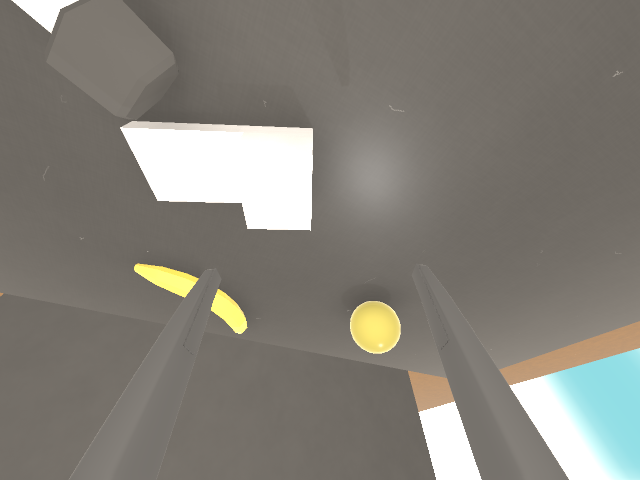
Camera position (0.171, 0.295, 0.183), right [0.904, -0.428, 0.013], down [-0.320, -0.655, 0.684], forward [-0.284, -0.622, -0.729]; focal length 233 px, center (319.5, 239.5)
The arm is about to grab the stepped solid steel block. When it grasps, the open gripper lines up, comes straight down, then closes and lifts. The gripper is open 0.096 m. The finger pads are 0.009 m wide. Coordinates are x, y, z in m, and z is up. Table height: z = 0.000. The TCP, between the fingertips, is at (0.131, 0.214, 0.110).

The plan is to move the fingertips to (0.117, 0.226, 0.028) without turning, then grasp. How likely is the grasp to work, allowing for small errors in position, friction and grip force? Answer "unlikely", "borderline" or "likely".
borderline
